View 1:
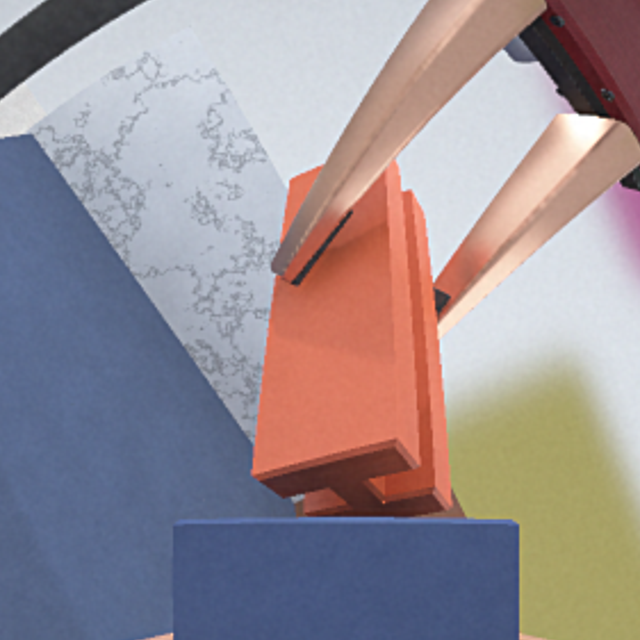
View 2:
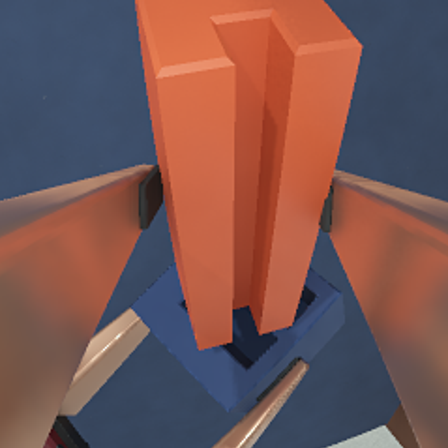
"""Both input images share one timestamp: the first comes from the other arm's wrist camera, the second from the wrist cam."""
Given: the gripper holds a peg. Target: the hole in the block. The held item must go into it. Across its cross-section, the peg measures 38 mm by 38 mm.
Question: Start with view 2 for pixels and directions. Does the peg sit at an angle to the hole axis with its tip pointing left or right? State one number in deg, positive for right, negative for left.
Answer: -13
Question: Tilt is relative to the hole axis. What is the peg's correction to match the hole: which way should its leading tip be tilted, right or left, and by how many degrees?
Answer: Right, 13 degrees
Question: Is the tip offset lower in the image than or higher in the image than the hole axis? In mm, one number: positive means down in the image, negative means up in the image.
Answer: +1.1
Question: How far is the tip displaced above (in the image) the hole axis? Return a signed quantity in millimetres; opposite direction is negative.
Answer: -1.1
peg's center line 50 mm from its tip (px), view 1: (358, 345)
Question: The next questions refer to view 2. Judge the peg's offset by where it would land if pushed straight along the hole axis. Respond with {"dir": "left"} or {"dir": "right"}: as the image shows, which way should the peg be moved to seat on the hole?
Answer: {"dir": "right"}
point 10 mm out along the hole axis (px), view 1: (364, 496)
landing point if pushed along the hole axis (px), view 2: (237, 303)
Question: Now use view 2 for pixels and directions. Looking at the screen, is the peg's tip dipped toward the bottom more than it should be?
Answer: Yes
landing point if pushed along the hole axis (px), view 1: (357, 533)
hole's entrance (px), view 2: (246, 300)
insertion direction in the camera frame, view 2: [0.21, 0.54, 0.81]
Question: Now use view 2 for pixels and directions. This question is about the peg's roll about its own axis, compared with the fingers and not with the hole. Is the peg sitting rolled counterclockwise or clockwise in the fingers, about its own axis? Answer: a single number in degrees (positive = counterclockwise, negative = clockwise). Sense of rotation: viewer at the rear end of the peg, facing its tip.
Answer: +17
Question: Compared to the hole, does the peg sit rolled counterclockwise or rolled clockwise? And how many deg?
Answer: clockwise, 27 degrees
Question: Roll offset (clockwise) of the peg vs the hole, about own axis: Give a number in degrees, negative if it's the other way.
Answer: +27
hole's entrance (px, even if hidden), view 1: (364, 534)
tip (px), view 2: (232, 298)
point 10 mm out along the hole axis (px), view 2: (241, 295)
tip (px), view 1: (357, 495)
